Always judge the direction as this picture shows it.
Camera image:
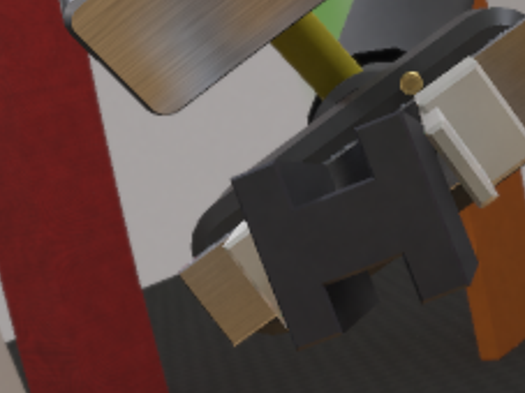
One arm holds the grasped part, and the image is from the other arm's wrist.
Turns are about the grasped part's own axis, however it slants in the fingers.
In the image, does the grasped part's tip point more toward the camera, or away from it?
Toward
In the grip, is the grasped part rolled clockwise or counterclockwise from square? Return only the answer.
Clockwise
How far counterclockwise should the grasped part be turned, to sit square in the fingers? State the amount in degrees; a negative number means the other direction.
14
